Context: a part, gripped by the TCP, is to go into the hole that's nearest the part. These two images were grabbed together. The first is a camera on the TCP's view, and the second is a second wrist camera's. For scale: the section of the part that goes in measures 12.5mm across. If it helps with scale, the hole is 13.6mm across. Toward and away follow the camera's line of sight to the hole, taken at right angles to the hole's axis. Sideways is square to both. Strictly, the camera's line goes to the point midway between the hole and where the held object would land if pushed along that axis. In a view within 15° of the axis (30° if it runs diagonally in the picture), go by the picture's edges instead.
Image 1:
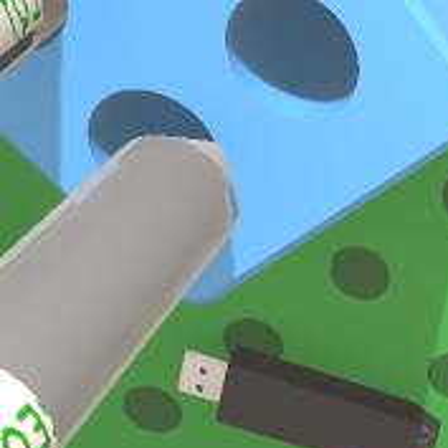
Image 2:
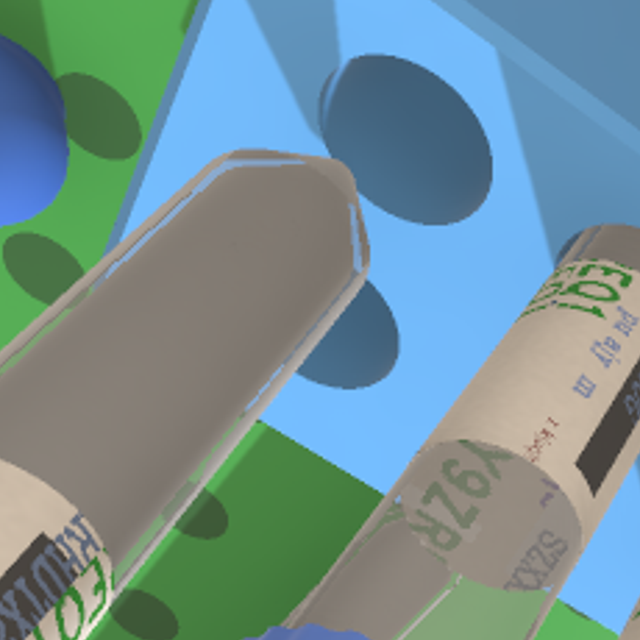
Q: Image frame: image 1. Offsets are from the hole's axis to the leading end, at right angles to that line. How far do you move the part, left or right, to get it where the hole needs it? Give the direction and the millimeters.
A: 6.5 mm left
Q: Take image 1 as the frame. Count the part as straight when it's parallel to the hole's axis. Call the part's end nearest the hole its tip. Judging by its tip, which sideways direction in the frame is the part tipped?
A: Right
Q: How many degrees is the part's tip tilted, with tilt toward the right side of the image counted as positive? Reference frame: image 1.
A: 6°
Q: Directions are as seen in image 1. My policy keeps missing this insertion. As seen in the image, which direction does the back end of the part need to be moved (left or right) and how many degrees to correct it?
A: Right, 6 degrees
